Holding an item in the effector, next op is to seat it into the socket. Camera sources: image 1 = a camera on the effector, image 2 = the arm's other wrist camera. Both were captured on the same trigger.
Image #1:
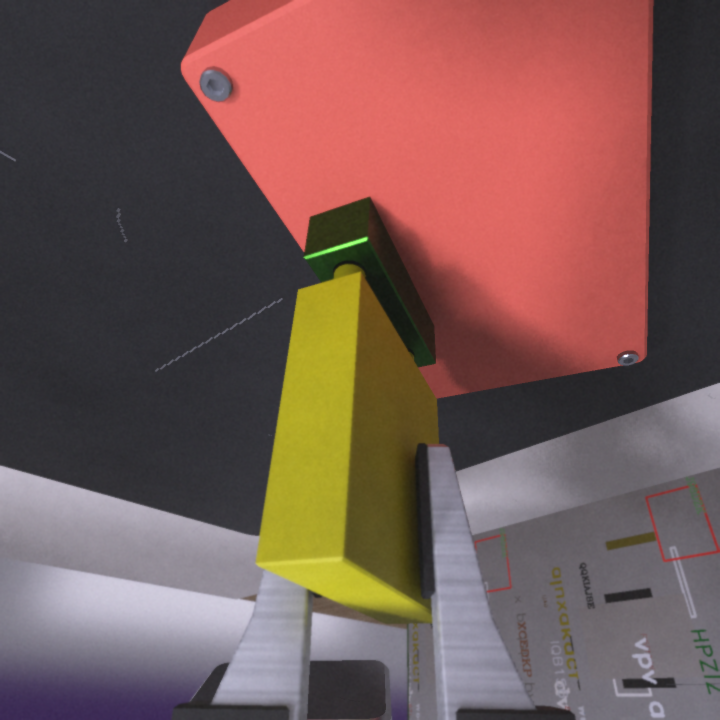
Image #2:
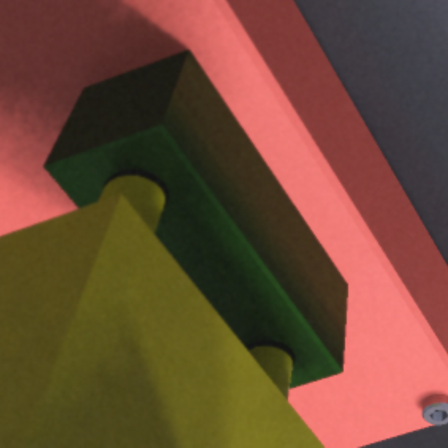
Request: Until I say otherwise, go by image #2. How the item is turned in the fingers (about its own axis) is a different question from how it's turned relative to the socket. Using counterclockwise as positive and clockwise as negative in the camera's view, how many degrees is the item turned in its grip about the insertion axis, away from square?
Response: +22.6°
